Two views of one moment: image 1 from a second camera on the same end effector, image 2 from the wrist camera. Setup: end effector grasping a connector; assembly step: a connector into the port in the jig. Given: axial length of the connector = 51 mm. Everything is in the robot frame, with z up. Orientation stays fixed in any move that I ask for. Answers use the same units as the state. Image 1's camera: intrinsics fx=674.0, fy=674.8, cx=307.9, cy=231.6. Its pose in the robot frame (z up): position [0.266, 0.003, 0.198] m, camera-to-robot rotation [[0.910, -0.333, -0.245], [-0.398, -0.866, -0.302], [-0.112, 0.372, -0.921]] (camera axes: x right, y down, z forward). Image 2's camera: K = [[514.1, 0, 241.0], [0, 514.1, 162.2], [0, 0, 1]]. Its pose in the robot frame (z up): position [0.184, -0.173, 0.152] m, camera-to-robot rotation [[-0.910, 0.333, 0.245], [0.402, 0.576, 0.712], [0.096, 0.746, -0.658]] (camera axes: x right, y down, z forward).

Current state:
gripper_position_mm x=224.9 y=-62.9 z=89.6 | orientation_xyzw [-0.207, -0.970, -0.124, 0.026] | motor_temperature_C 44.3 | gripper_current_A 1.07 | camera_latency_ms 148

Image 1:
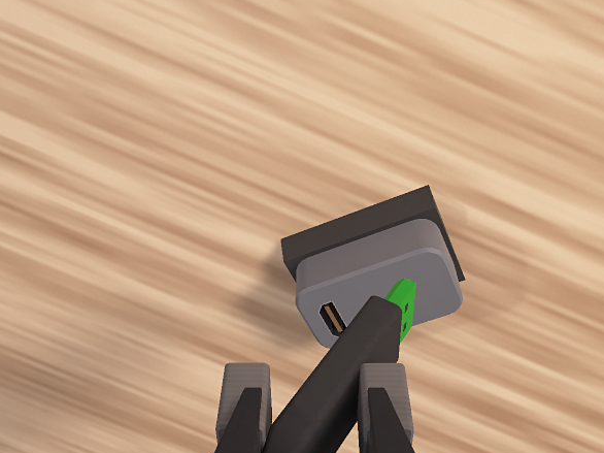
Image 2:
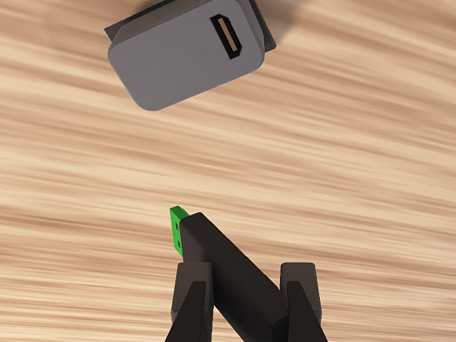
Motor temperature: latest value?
44.3 C

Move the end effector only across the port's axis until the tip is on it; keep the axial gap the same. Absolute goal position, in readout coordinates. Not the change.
x=194.6 y=-94.8 z=81.3
